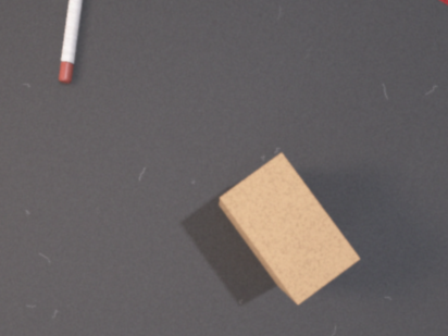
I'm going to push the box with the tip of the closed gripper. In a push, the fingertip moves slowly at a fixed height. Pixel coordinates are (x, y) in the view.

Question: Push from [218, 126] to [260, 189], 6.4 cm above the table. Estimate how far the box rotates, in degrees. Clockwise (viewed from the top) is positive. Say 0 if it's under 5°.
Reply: 0
